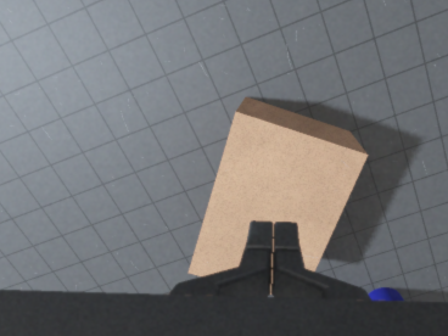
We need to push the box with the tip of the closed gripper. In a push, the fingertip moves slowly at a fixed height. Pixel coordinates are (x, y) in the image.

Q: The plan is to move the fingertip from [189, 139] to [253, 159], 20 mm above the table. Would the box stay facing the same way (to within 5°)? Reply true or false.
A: false
